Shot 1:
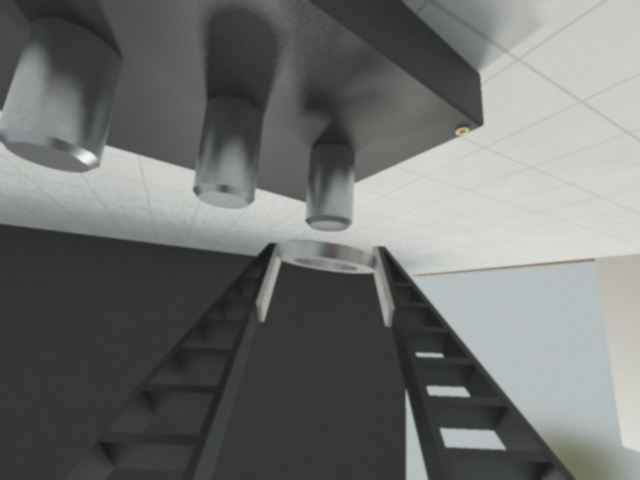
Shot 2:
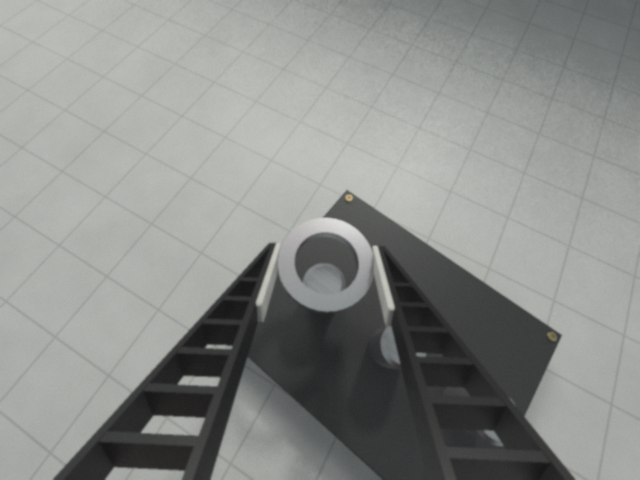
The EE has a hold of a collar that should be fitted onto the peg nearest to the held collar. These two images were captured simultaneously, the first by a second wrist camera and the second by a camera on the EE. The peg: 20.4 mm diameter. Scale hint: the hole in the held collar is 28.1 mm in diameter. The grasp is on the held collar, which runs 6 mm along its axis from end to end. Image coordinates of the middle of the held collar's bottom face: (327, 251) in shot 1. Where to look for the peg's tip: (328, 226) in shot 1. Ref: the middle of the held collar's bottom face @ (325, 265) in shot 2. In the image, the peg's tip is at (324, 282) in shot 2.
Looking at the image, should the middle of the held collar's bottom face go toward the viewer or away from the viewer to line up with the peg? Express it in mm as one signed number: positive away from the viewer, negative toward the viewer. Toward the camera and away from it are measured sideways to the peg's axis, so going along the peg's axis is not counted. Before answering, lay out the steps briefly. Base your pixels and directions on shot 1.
Shot 1: leading end at (327, 251), peg at (328, 226)
Shot 2: leading end at (325, 265), peg at (324, 282)
Let g be the gap along the axis, d the offset away from shot 1's camera, and s the offset to the right in shot 1
s ≈ -0.1 mm
In shot 1 it looks 10.7 mm out along the axis: 0.96 g + 0.26 d = 10.7
In shot 2 it looks 7.5 mm out along the axis: 0.23 g + 0.97 d - 0.07 s = 7.5
Solving: g = 9.7 mm, d = 5.4 mm
So: -5.4

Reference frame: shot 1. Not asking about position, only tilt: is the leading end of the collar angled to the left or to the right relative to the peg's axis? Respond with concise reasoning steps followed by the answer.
Leading end at (327, 251)
10 mm back along its center line: (324, 274)
If it were straight, that would be at (326, 274)
The difference has a component of 2.1 px to the left
At about 2.33 px/mm, that's 2.1 / 2.33 = 0.9 mm
Its rear end leans asin(0.9 / 10) = 5° that way, so its leading end points to the right
So: right

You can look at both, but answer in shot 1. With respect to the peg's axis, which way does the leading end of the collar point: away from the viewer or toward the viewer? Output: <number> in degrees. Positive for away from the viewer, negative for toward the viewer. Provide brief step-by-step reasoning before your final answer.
If it were straight, the collar would be seen about 80° from end-on
It's seen about 80° from end-on
Its rear end leans 80 - 80 = 0°
So: 0

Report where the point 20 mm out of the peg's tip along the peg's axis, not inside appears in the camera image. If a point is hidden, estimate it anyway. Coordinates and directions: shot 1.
(326, 273)

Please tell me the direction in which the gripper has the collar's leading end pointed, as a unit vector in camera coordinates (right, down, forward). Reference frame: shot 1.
[0.14, -0.97, 0.20]

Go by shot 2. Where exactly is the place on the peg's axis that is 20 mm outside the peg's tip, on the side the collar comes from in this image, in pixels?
(325, 271)

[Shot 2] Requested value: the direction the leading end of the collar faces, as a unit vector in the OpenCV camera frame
[-0.10, 0.37, 0.92]

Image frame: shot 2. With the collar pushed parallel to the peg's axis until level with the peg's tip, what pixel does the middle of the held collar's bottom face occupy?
(324, 271)

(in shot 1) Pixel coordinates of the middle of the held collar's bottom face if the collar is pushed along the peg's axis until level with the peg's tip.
(328, 230)

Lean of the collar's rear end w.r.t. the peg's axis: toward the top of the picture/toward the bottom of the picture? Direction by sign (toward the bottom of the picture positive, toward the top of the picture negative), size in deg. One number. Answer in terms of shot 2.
-1
